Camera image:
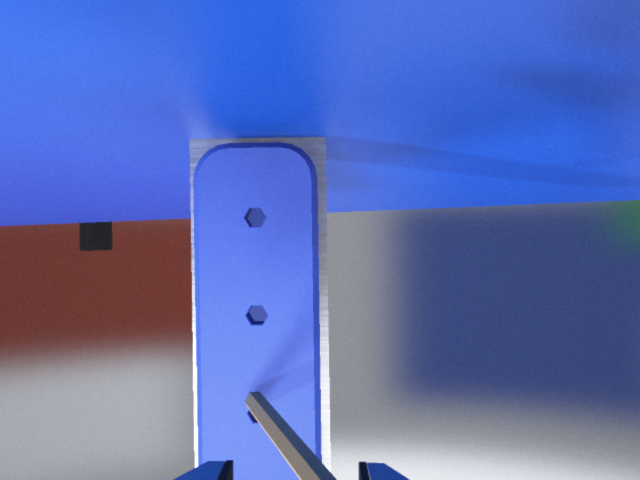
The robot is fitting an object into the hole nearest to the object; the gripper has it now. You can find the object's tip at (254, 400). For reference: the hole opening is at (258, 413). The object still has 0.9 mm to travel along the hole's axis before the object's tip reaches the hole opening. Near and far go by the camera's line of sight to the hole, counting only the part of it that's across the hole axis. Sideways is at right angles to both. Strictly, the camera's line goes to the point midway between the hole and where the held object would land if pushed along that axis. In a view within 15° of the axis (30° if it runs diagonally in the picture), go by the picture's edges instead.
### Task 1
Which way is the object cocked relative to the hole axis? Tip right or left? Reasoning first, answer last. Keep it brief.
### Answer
Tip at (254, 400)
30 mm back along its center line: (291, 446)
If it were straight, that would be at (233, 451)
The difference has a component of 52.6 px right
At about 5.5 px/mm, that's 52.6 / 5.5 = 9.6 mm
Its back end leans asin(9.6 / 30) = 19° that way, so its tip points left
So: Left
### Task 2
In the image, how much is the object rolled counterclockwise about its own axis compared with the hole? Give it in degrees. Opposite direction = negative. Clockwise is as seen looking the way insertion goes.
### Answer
-2
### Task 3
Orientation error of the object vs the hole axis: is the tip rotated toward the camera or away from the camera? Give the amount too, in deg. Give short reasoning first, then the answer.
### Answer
Tip at (254, 400)
30 mm back along its center line: (291, 446)
If it were straight, that would be at (233, 451)
The difference has a component of 20.5 px toward the camera
At about 5.49 px/mm, that's 20.5 / 5.49 = 3.7 mm
Its back end leans asin(3.7 / 30) = 7° that way, so its tip points away from the camera
So: 7° away
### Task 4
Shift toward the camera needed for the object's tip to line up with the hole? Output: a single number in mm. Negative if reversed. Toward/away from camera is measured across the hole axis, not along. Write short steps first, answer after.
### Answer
Tip at (254, 400), hole at (258, 413)
Gap along the axis ≈ 0.9 mm
Pushed straight in, it lands at (254, 399)
Its miss has a component of 11.7 px toward the camera
Scale that way ≈ 4.19 px/mm
Offset = 11.7 / 4.19 = 2.8 mm
So: -2.8
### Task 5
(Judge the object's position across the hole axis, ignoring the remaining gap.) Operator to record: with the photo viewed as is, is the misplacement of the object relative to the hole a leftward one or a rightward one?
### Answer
Leftward
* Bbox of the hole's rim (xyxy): [248, 403, 268, 422]
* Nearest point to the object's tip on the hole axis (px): (258, 414)
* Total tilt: 20°
